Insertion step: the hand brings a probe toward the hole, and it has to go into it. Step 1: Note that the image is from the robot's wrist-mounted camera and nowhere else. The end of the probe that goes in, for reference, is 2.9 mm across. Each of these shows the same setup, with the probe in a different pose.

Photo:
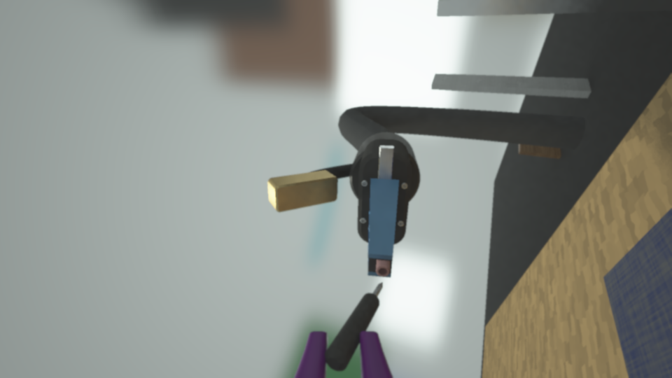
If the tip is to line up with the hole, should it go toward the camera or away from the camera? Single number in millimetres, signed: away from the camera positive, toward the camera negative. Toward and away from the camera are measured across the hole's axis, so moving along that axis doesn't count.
0.0
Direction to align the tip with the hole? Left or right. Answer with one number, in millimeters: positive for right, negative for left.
0.0
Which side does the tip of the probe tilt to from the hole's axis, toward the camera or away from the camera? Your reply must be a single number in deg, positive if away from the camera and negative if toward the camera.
13
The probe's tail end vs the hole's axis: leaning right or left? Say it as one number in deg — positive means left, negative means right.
14
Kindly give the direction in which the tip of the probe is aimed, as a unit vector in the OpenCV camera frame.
[0.38, -0.14, 0.91]

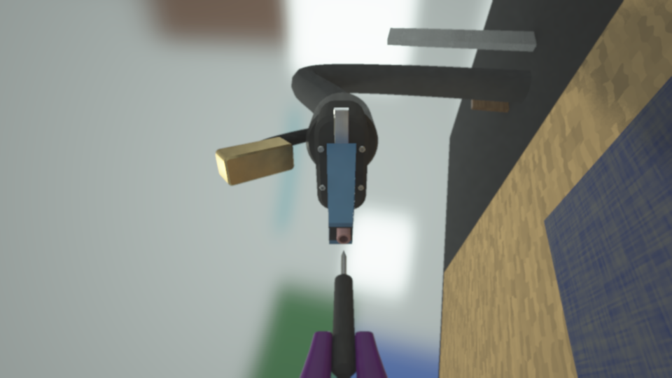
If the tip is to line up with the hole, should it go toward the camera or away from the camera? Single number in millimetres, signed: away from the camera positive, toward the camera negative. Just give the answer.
0.0
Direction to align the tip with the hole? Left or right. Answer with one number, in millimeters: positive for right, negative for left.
0.0
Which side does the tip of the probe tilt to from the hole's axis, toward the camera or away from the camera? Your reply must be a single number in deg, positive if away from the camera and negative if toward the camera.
0
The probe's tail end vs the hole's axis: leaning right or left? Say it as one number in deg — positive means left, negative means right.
0
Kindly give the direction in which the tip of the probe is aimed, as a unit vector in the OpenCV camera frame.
[0.00, -0.49, 0.87]

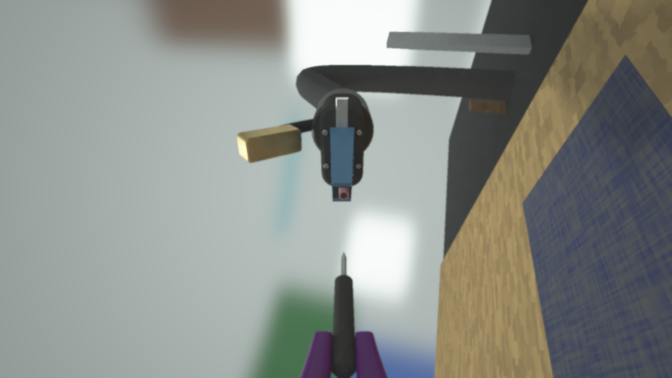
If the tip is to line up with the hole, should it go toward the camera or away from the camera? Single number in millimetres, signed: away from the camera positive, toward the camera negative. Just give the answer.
0.3
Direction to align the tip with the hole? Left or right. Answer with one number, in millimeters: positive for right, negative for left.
0.1
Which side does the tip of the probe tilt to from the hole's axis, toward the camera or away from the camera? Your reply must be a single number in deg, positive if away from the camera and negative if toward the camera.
1
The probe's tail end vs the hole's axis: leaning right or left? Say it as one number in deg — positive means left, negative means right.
0
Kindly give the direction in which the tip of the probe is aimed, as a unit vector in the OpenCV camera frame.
[0.00, -0.47, 0.88]

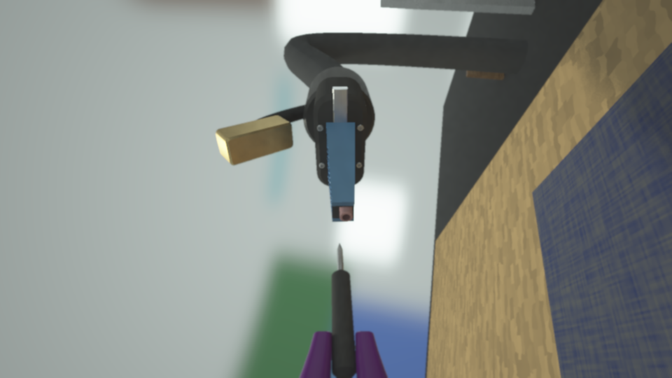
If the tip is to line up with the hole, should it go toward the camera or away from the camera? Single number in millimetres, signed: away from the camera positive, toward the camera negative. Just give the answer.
3.5
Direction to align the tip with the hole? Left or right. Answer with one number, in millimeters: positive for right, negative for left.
4.1
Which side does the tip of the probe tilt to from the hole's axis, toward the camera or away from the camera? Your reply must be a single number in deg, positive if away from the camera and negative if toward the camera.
0
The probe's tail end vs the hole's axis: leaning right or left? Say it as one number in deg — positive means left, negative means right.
-1
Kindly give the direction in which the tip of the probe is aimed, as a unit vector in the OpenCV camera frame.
[-0.04, -0.58, 0.81]

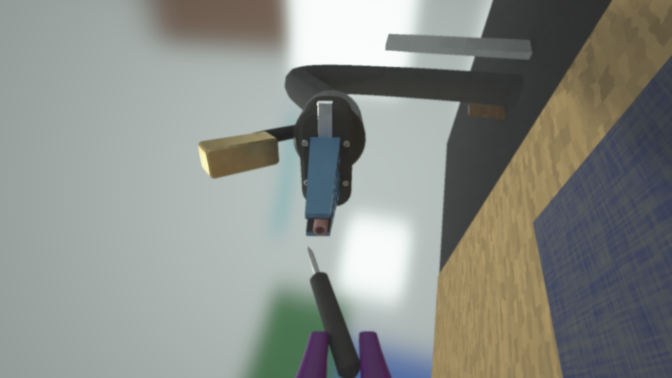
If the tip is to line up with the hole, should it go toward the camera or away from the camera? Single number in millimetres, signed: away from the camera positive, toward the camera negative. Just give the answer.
-1.9
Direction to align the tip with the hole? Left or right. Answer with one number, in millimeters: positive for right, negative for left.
4.9
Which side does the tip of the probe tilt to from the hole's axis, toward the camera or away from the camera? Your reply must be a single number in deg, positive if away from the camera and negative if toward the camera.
-4
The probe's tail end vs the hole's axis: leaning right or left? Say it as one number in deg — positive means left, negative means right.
-20
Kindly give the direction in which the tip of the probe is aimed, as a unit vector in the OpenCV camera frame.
[-0.33, -0.55, 0.77]

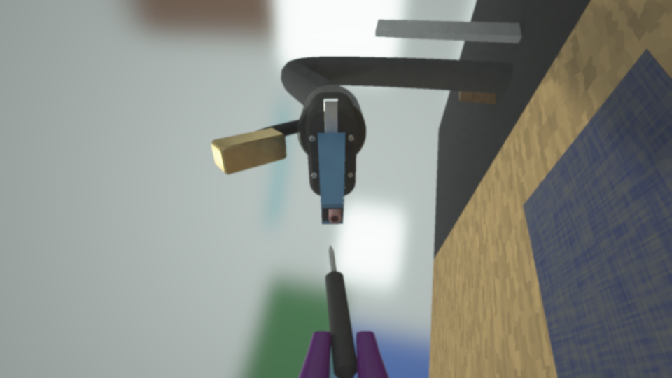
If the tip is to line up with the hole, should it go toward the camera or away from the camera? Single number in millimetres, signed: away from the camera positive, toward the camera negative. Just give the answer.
3.6
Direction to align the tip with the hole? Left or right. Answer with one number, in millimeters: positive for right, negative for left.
2.7
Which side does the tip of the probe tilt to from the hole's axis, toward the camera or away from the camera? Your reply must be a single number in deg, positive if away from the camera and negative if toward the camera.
-3
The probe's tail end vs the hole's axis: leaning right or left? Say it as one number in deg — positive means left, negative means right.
-5
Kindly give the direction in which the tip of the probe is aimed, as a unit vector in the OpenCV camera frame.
[-0.13, -0.56, 0.82]

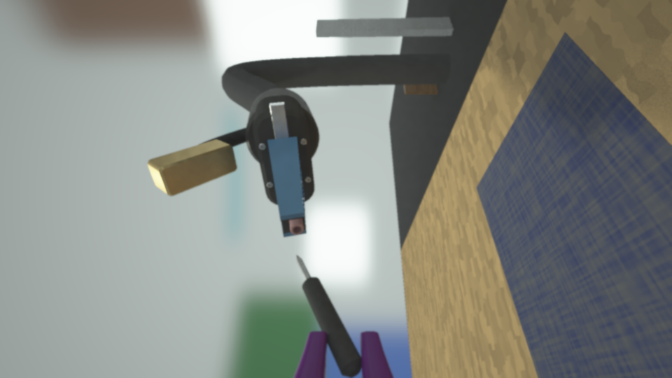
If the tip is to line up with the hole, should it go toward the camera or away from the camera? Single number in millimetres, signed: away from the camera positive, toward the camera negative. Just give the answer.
-0.1
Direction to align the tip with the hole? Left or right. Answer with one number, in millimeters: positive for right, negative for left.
1.8
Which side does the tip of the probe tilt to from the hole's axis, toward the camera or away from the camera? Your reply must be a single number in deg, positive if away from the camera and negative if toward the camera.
-1
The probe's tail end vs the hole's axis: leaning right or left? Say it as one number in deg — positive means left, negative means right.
-14
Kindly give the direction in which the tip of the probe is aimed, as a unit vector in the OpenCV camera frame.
[-0.44, -0.47, 0.77]

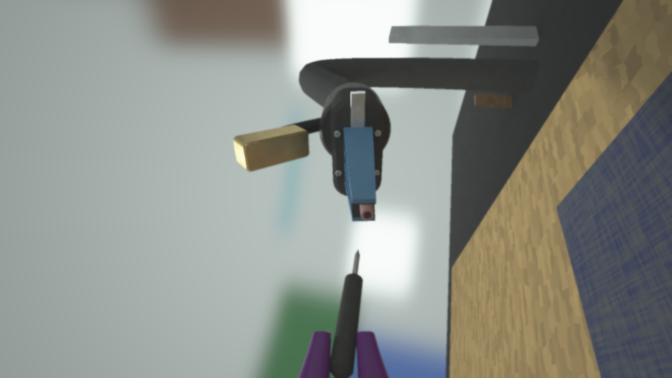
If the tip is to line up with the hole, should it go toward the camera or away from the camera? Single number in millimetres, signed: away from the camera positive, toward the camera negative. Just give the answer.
-8.1
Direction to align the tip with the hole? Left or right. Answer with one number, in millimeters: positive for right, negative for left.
6.5
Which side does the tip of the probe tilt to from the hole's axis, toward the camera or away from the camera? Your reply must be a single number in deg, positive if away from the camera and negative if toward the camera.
-1
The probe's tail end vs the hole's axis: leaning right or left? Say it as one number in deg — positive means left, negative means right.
8
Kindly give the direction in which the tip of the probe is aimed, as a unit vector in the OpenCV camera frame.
[0.14, -0.51, 0.85]
